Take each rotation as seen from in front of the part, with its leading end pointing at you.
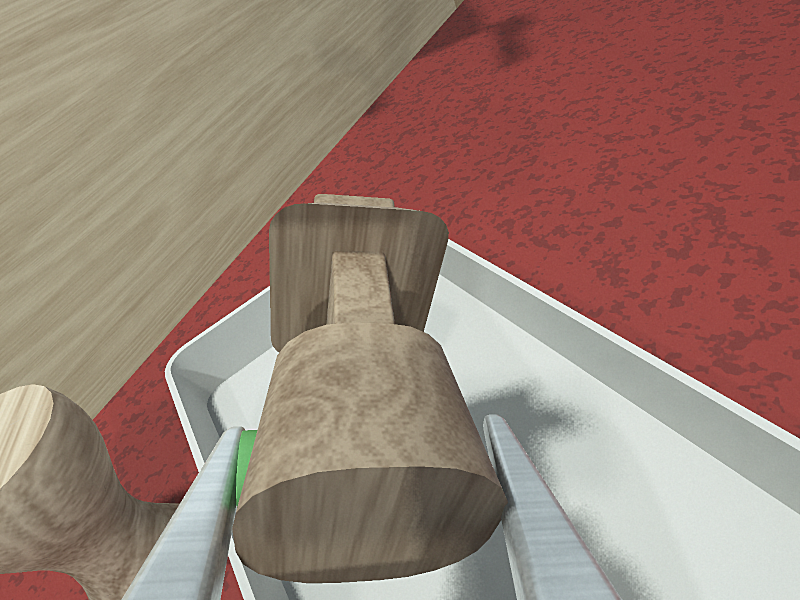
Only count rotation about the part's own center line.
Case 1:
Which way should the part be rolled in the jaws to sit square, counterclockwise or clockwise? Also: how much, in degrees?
Clockwise, 9 degrees
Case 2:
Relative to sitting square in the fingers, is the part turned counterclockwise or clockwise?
Counterclockwise
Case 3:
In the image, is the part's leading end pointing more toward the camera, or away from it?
Away
